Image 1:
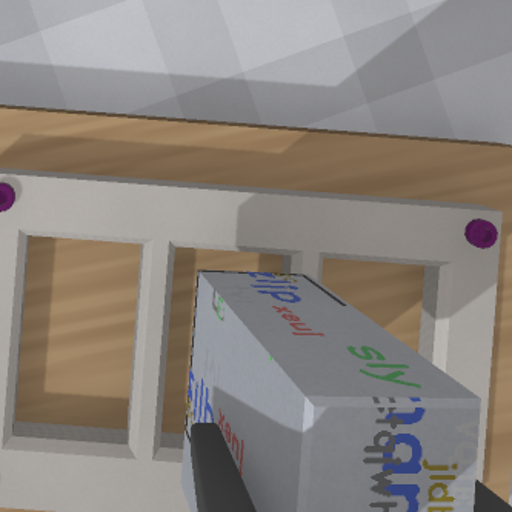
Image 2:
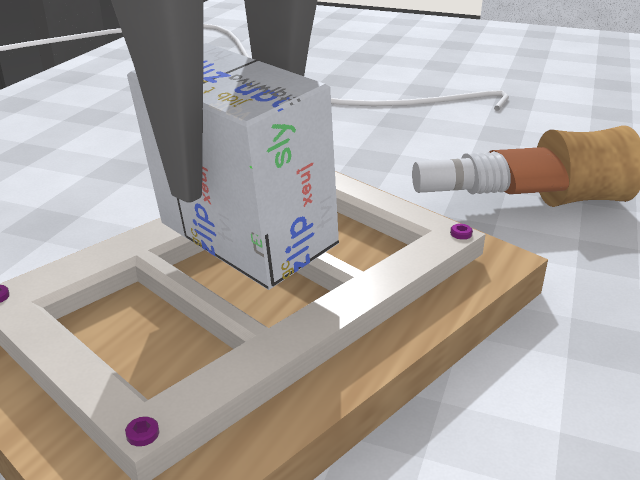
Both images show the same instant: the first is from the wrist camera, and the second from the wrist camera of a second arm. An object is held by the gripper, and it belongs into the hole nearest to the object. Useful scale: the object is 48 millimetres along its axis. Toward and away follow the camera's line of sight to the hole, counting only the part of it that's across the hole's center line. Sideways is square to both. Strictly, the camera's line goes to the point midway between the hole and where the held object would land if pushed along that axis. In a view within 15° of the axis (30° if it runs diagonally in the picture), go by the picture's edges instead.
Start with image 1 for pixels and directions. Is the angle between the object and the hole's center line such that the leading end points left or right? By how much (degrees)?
left, 6 deg
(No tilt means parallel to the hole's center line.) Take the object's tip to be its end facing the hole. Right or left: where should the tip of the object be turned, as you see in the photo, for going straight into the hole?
right
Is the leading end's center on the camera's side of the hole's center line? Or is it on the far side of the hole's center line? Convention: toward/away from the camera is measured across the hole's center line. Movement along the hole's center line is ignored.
camera's side
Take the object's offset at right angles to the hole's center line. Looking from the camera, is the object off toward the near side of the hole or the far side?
Near side
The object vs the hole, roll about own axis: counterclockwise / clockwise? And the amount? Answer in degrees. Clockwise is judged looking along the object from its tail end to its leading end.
0 deg
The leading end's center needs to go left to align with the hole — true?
yes
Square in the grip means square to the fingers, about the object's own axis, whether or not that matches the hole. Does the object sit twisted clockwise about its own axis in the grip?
yes
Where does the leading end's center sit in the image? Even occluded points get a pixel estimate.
(243, 375)
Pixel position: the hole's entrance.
(227, 355)
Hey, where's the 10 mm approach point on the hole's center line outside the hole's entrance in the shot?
(239, 379)
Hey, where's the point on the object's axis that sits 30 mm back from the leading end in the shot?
(315, 476)
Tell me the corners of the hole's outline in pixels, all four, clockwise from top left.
(176, 249), (294, 258), (279, 462), (160, 453)
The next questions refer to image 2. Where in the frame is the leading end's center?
(247, 235)
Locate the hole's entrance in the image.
(248, 263)
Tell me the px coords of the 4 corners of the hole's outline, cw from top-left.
(156, 250), (231, 217), (344, 277), (268, 322)
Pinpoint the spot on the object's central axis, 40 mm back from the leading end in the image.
(228, 106)
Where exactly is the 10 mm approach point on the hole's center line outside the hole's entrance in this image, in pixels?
(246, 234)
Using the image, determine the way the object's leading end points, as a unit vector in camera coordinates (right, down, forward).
[0.06, 0.81, 0.59]
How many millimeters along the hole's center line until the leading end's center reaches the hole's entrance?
10.6 mm
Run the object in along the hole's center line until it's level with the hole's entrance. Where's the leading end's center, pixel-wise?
(249, 266)
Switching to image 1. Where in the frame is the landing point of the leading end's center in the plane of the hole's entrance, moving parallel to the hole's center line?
(231, 350)
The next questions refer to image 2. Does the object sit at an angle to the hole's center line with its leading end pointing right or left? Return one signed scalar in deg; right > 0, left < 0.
4
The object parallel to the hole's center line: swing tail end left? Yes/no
no
